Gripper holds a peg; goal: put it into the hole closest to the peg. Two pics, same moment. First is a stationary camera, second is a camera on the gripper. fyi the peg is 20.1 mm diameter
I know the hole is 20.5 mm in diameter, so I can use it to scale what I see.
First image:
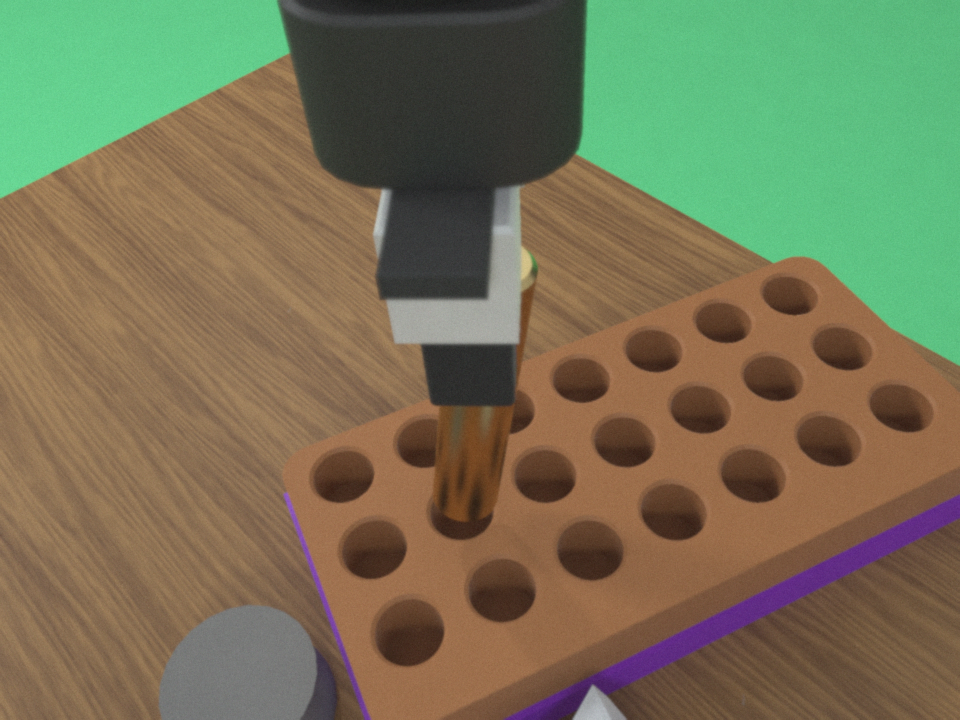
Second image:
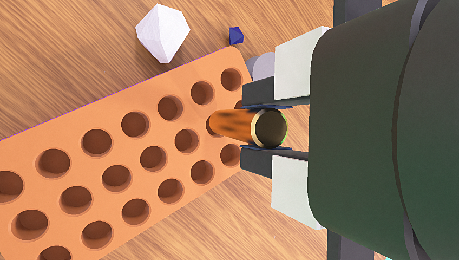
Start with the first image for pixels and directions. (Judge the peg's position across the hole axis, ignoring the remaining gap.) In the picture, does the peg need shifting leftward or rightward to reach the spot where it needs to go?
It needs shifting leftward.
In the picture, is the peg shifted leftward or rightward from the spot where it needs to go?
It's shifted rightward.
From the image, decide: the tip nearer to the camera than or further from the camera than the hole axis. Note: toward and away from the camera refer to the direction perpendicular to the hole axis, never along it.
Nearer
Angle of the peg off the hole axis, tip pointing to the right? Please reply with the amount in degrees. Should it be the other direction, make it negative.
-8
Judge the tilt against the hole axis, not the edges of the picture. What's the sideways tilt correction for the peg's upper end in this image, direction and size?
Left, 8°
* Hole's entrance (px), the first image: (461, 509)
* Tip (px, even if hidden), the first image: (465, 496)
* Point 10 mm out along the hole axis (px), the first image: (459, 493)
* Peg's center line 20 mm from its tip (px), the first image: (469, 458)
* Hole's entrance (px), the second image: (217, 124)
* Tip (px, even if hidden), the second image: (220, 122)
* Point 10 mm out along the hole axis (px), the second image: (221, 125)
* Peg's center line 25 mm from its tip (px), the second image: (229, 123)
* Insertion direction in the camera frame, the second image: [-0.42, -0.02, 0.91]
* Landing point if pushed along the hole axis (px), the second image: (215, 122)
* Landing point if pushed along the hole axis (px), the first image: (467, 516)
